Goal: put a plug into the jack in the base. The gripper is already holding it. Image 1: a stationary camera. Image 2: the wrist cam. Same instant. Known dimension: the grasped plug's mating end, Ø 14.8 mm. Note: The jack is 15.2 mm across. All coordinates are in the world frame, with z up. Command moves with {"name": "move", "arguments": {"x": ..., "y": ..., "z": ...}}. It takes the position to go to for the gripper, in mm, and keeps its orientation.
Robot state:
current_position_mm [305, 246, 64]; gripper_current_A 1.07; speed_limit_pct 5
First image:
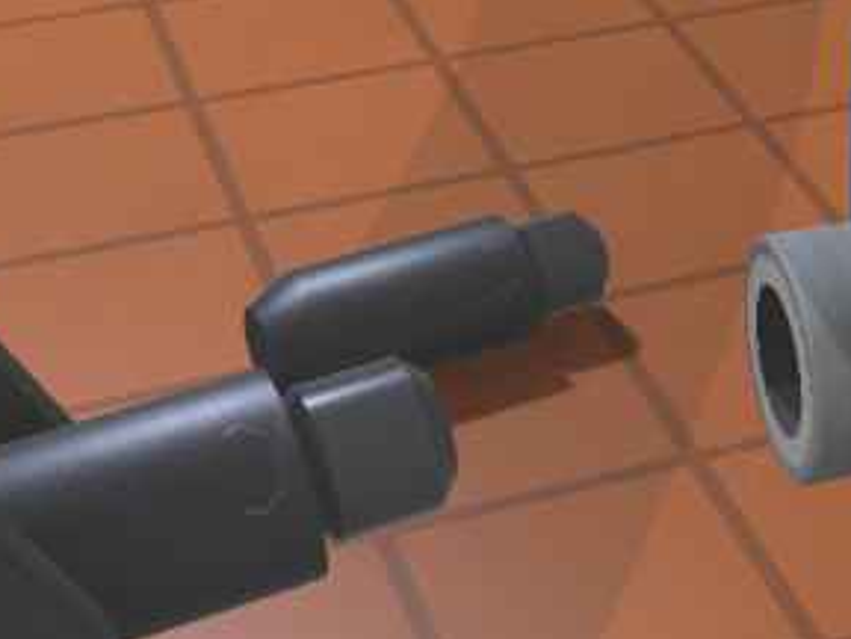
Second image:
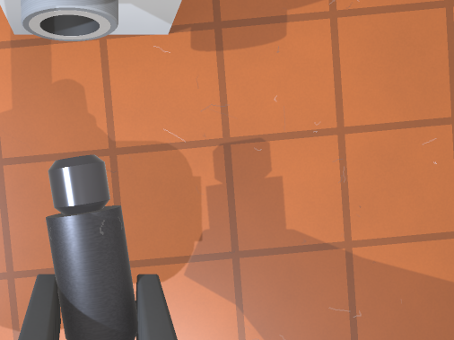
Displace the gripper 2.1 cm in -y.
{"name": "move", "arguments": {"x": 305, "y": 225, "z": 64}}
